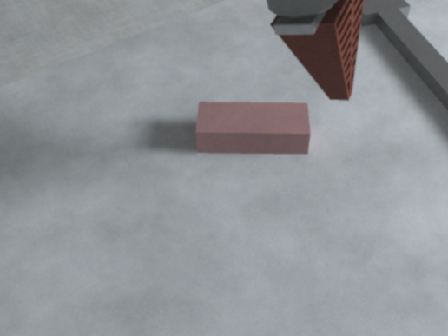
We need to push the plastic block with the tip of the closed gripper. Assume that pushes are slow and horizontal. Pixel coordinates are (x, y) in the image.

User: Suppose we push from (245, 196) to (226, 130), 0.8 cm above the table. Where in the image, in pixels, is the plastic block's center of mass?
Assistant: (252, 127)

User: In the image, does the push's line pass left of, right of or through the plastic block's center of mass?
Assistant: Left of it

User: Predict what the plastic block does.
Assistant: It slides, and turns clockwise by about 35° (seen from above).
